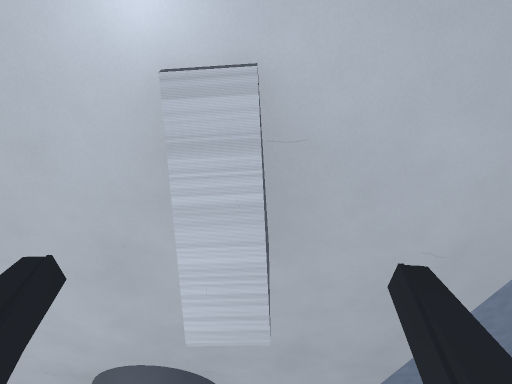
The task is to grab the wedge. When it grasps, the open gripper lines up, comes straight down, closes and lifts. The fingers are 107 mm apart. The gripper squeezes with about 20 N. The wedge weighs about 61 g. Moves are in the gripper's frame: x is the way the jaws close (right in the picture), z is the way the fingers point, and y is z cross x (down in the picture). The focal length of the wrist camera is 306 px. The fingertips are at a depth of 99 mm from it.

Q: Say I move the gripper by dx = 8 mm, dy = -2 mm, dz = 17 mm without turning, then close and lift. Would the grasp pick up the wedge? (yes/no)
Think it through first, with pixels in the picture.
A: Open fingertips: (105, 225) and (399, 232)
Their height above the table: 21 mm
Way in: clear.
The fingers overlap it by 12 mm from their tips.
Width at the pads: 30 mm
Once gripped, the pads press on it head-on.
Weight: about 61 g
Center of mass: (226, 226), 4 mm horizontally from the middle of where it's gripped
The pads can hold that.
Answer: yes

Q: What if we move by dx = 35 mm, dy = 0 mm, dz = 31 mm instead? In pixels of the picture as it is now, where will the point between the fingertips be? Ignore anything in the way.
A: (319, 210)

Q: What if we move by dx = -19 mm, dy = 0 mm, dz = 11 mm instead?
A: (173, 243)

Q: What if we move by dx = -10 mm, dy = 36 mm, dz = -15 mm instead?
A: (198, 367)

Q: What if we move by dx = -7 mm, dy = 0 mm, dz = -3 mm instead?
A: (201, 277)
